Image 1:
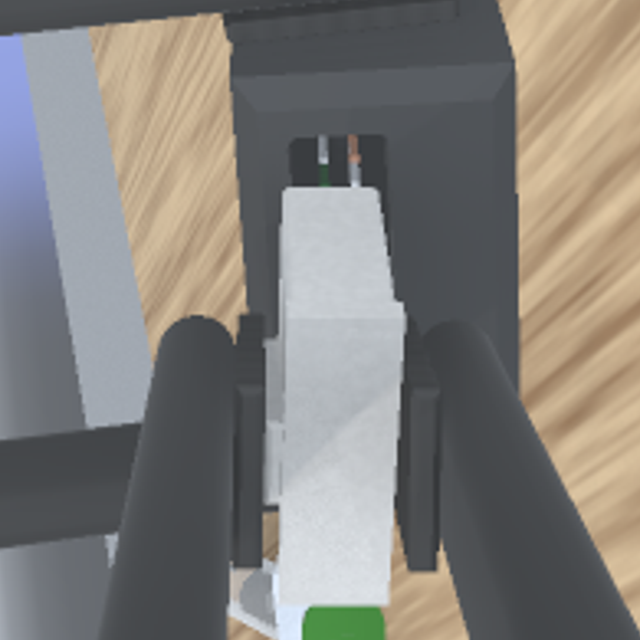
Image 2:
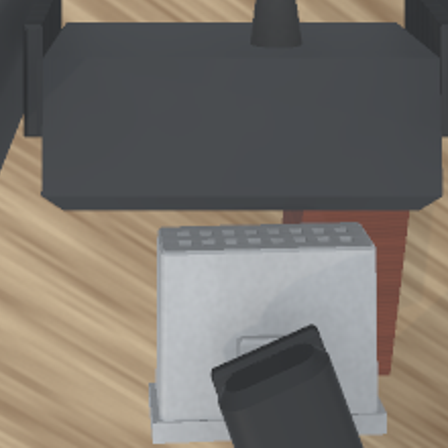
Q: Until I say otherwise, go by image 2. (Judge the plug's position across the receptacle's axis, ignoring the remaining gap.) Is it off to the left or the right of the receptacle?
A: left
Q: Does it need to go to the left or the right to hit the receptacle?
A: right
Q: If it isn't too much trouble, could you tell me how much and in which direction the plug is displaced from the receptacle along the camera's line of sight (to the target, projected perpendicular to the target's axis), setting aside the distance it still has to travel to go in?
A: 2 mm toward the camera
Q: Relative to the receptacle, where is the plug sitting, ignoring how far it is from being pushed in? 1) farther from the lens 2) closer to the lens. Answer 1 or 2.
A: 2
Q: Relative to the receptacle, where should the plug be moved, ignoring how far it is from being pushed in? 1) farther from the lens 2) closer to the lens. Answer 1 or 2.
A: 1
